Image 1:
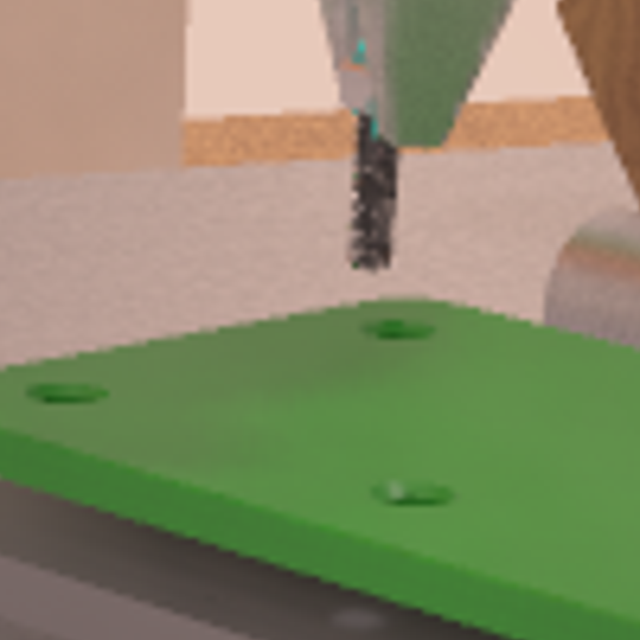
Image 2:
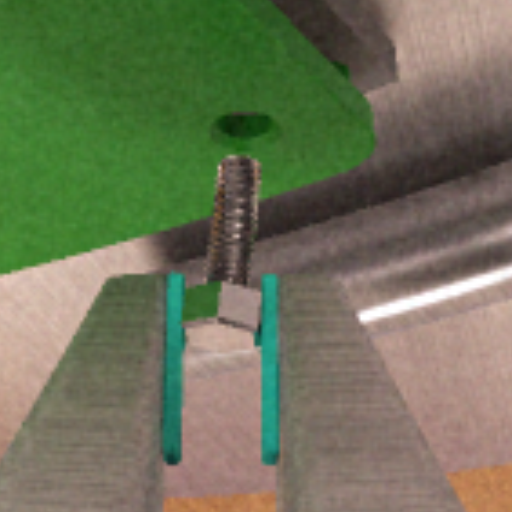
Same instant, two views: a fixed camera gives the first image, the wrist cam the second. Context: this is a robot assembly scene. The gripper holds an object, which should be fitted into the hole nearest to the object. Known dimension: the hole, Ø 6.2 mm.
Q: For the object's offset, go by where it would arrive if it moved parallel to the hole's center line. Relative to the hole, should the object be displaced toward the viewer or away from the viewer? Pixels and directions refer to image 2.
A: Away from the viewer

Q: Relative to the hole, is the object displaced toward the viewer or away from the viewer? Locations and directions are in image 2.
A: Toward the viewer

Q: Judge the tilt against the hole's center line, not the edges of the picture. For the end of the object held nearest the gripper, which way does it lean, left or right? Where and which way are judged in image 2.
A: left
